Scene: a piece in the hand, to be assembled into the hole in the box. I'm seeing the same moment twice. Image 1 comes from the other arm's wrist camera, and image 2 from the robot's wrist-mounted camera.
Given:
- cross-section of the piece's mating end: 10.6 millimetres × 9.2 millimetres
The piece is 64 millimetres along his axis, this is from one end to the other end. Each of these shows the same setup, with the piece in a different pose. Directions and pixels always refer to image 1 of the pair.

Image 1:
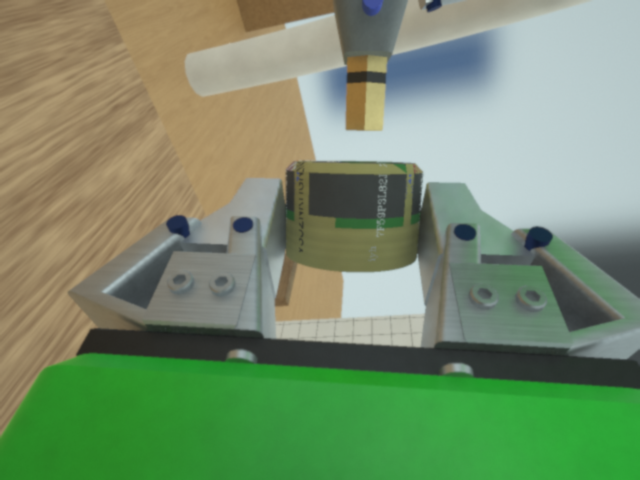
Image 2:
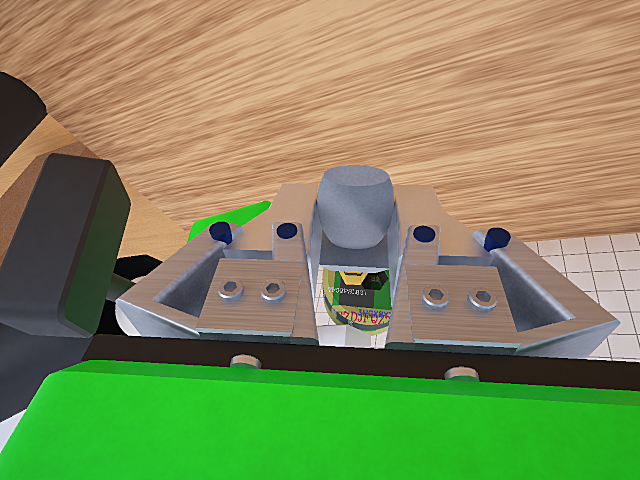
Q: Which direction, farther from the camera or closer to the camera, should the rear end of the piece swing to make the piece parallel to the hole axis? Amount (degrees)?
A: Farther, 3°

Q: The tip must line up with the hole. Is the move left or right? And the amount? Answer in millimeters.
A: Left, 2.5 mm

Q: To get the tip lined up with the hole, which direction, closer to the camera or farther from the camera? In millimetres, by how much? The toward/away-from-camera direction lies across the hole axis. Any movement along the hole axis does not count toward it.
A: Farther, 7.9 mm
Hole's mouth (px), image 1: (352, 161)
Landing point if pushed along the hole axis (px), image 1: (362, 162)

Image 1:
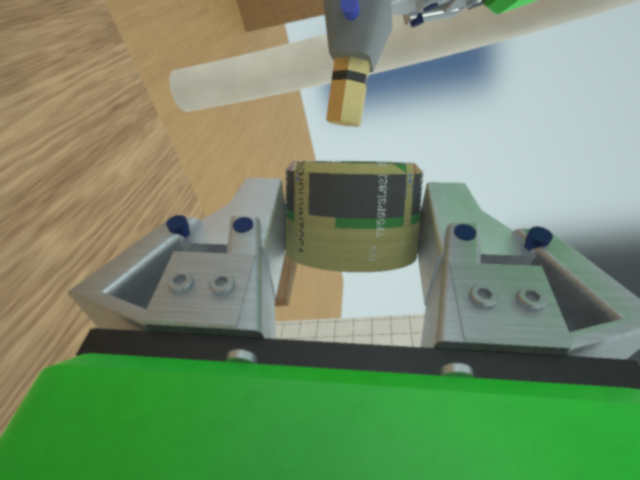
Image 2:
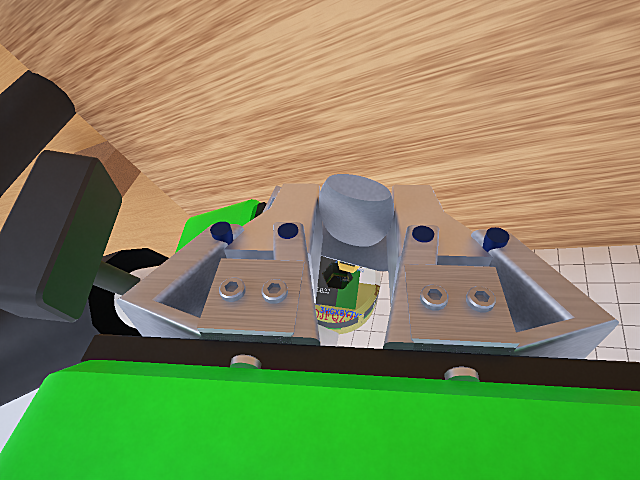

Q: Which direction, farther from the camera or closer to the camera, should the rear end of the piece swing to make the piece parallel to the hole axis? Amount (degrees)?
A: Closer, 3°

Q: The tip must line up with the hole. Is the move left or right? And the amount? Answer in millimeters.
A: Right, 3.0 mm

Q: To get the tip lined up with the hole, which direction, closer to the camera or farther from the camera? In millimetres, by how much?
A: Closer, 4.4 mm
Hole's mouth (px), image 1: (352, 161)
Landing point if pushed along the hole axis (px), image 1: (342, 161)

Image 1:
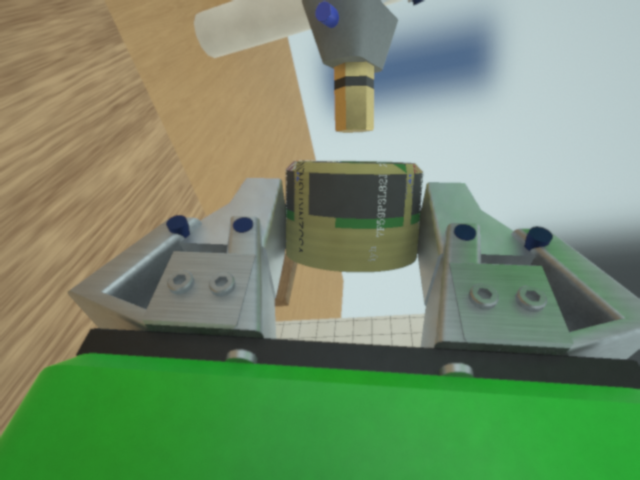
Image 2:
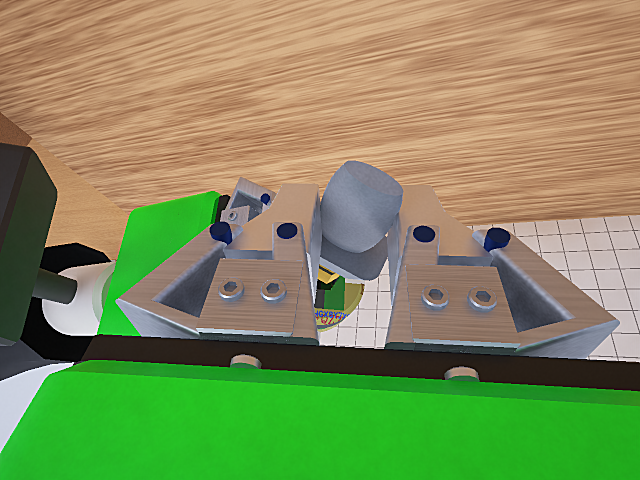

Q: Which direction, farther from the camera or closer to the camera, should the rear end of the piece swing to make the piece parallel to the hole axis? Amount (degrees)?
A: Closer, 2°

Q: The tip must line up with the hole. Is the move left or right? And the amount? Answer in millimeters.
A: Left, 0.1 mm

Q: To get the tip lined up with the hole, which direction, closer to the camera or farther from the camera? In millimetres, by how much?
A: Farther, 0.1 mm
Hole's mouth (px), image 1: (352, 161)
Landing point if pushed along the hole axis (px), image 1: (353, 161)

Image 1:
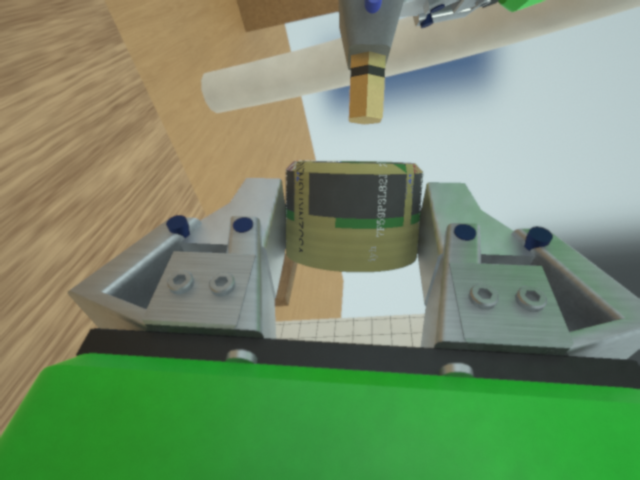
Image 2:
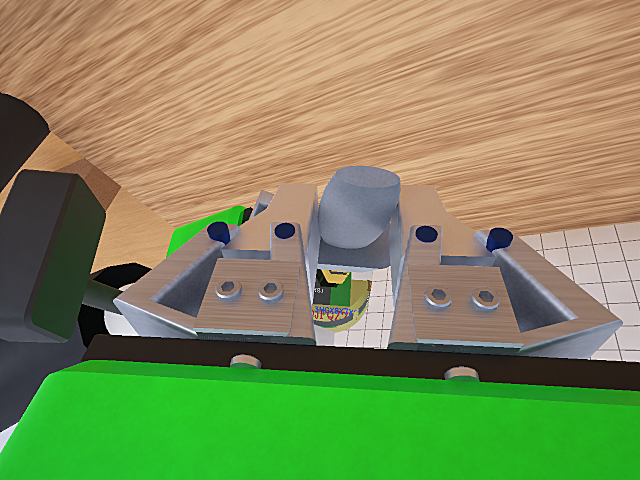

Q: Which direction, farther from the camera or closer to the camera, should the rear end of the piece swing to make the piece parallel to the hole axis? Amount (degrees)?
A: Closer, 8°

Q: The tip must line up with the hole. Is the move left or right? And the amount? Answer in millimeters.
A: Left, 2.9 mm

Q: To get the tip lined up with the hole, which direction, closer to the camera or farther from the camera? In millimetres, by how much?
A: Closer, 2.9 mm
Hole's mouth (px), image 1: (352, 161)
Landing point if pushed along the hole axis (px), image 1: (363, 161)

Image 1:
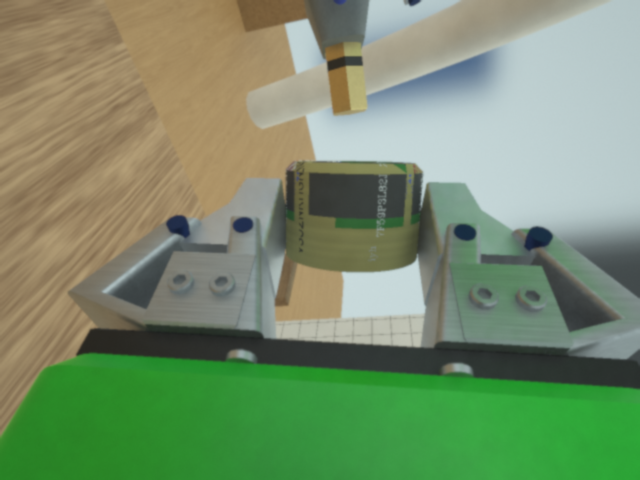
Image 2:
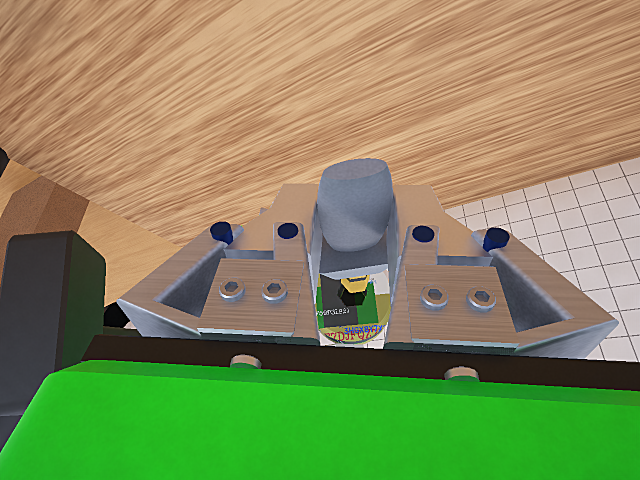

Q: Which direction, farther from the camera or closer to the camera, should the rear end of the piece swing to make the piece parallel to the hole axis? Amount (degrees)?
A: Closer, 1°

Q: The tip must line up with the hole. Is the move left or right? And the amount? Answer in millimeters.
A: Right, 1.3 mm

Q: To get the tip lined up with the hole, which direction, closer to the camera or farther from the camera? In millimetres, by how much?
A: Closer, 1.3 mm
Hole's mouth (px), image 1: (352, 161)
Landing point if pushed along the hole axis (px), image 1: (348, 161)
